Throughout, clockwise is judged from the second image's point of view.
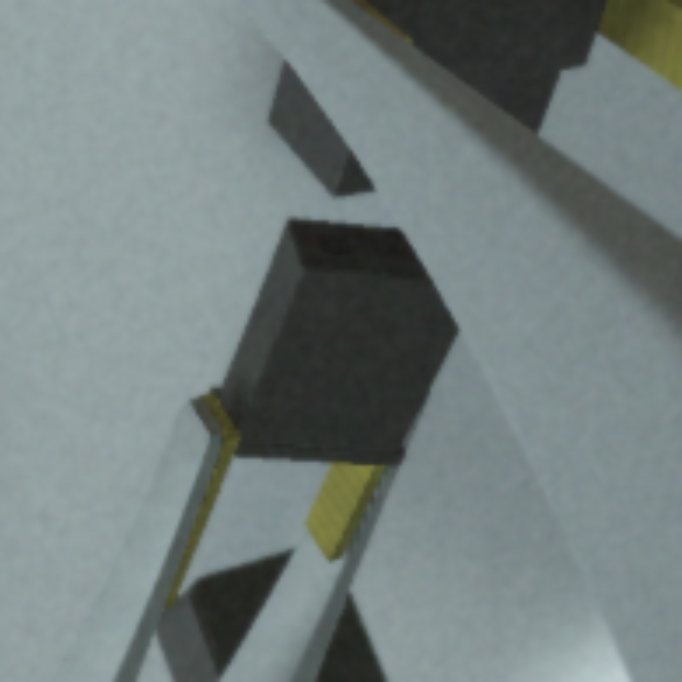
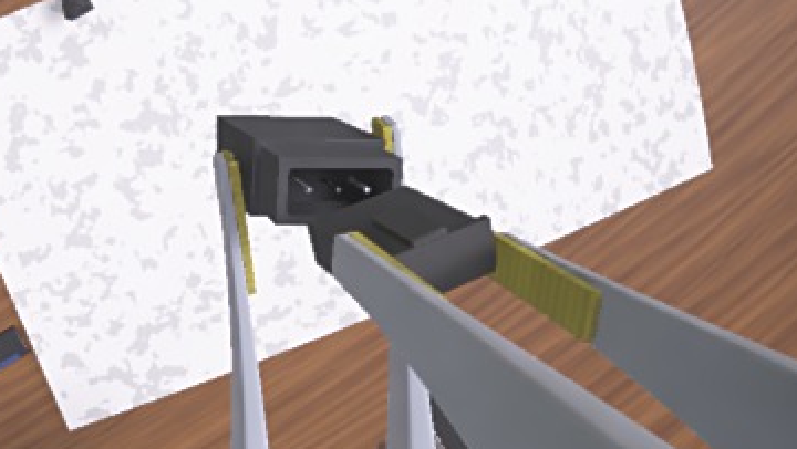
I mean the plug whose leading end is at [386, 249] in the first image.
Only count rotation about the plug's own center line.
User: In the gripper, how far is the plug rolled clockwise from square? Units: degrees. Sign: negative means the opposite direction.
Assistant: -19

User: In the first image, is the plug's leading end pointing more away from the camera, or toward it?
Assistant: Toward
